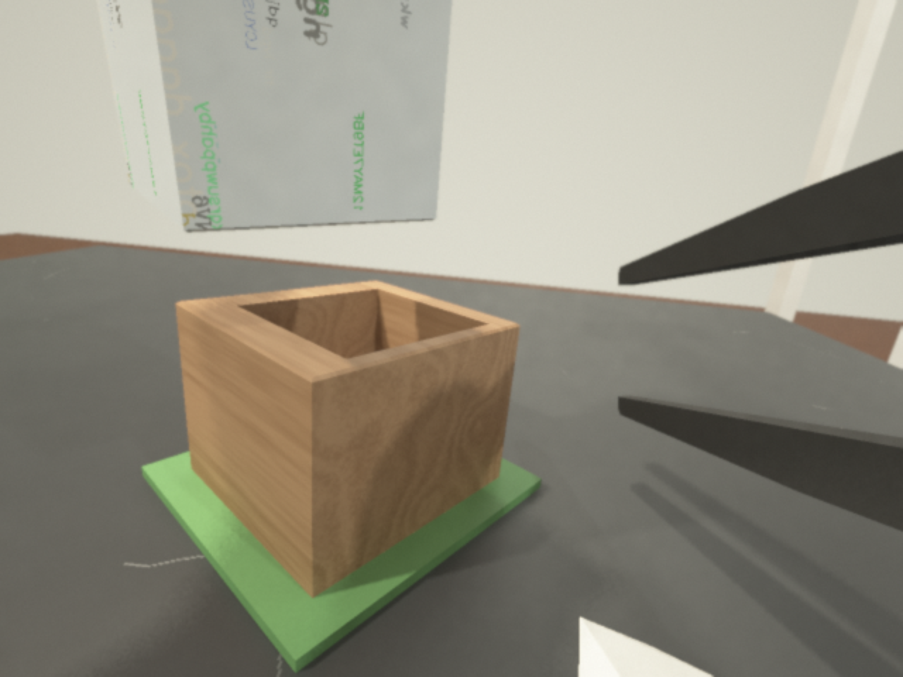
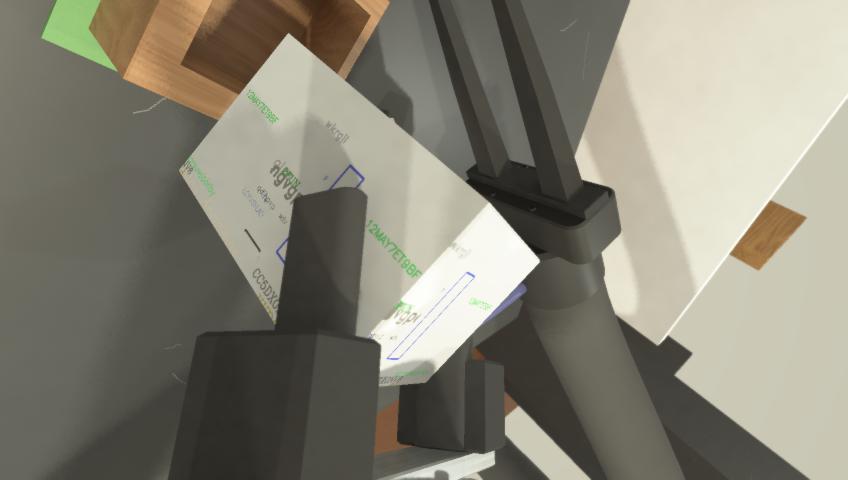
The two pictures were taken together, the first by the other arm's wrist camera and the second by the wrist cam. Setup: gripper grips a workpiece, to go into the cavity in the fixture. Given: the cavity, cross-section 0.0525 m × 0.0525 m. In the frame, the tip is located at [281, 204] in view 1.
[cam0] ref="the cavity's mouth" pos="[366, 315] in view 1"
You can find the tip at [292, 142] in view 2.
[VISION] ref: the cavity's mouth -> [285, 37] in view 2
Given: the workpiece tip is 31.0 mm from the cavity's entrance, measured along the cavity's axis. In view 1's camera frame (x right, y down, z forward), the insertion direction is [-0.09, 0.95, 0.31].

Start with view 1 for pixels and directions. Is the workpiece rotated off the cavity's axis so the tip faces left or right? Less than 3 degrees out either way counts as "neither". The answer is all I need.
neither
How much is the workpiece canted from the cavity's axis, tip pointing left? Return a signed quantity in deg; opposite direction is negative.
-1
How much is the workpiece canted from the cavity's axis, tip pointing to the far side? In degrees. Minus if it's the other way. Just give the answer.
6
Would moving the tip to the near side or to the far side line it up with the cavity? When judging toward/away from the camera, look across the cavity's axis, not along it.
far side
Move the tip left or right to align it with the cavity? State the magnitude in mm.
21.5 mm right
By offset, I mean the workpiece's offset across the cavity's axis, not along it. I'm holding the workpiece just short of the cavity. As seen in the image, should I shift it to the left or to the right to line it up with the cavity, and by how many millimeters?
To the right, 21.5 mm
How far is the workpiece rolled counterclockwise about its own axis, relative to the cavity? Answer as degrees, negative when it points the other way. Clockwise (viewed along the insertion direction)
-8
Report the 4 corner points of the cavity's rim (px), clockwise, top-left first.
[236, 305], [378, 288], [489, 324], [346, 359]
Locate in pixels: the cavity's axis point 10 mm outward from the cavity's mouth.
[367, 281]
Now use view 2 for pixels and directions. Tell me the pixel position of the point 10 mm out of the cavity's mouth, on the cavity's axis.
[298, 46]
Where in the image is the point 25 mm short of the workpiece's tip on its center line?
[330, 183]
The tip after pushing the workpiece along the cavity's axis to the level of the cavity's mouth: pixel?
[255, 107]
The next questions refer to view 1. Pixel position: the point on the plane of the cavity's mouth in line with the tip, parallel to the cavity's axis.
[283, 332]
